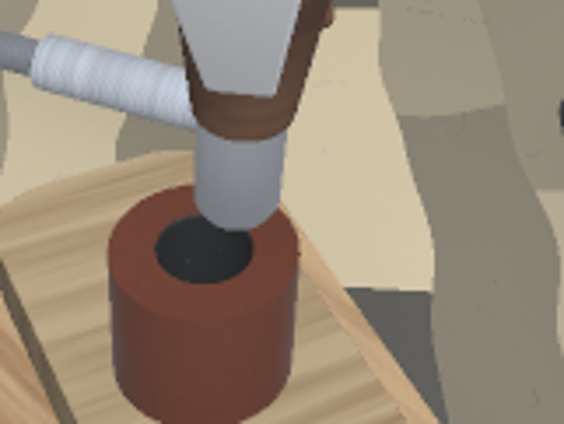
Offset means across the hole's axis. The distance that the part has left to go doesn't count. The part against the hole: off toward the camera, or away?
away
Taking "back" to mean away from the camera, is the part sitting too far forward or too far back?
too far back
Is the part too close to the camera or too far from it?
Too far
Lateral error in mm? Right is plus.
3.5 mm
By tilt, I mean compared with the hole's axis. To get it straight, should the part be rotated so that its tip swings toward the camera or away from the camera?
Toward the camera
